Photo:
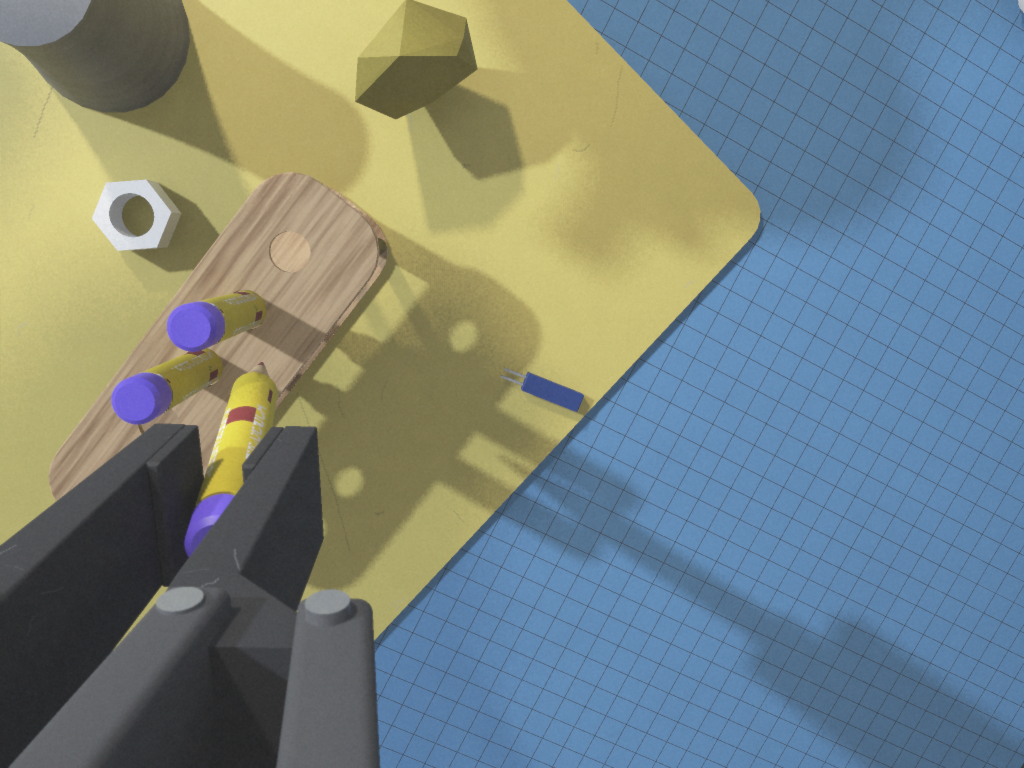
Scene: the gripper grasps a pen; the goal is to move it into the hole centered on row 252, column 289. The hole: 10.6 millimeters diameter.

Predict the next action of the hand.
Swing the pen's back end 6° to the left and 10° toward the top of the picture, pivoting on its leading end. Move the pen 6 mm to the right and 27 mm toward the top of the picture. Then push it straight in.
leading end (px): (261, 363)
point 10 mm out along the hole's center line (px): (282, 252)
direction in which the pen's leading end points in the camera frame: [-0.21, -0.34, 0.92]
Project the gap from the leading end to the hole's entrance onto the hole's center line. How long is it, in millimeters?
Can't tell exactly from nearly end-on: roughly 0 to 23 mm. A side view would help.
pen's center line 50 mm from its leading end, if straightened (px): (208, 399)
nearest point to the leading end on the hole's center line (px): (280, 252)
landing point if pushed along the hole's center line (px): (271, 357)
